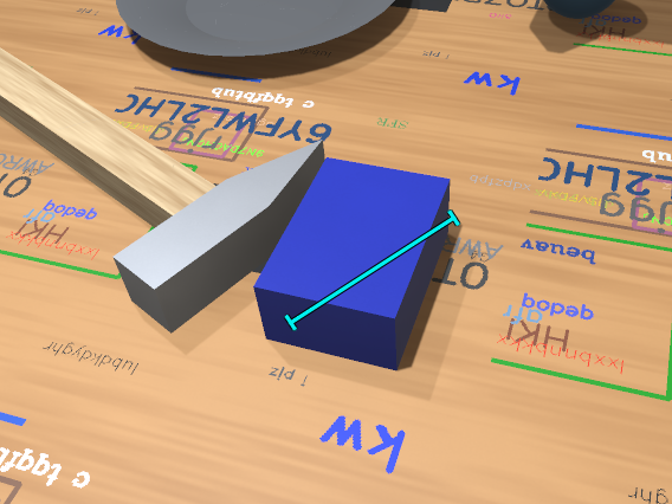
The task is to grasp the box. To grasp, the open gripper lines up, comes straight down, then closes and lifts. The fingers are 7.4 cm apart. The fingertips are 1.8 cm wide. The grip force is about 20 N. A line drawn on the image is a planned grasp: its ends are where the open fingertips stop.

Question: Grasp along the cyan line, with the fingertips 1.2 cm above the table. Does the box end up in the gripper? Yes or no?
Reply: No
